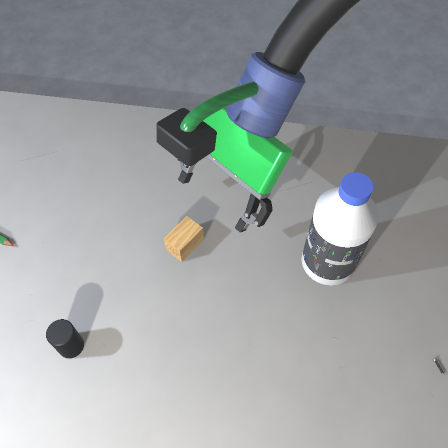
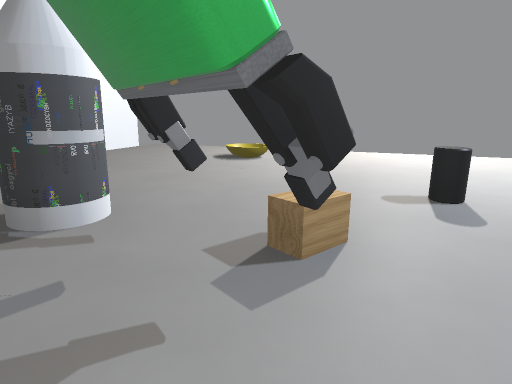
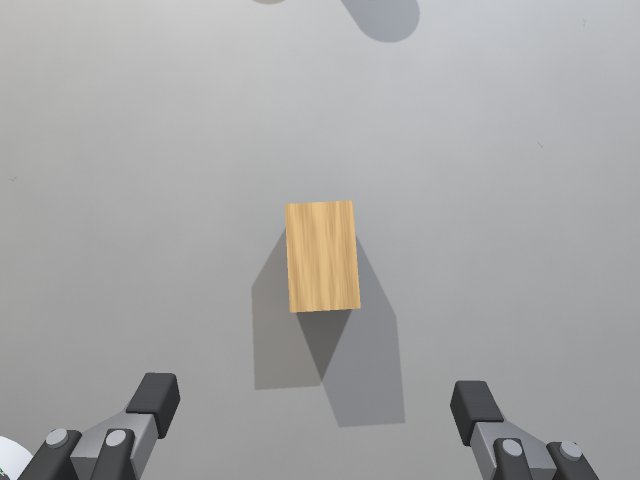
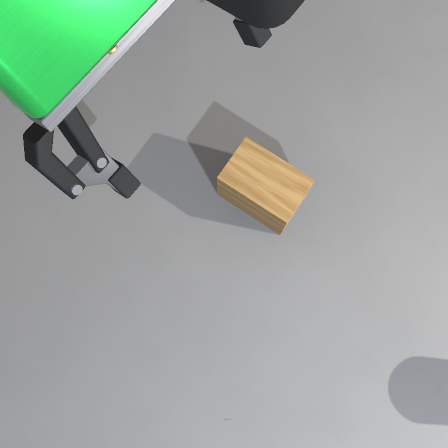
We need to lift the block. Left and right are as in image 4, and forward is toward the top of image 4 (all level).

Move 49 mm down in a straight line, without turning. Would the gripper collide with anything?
Yes.
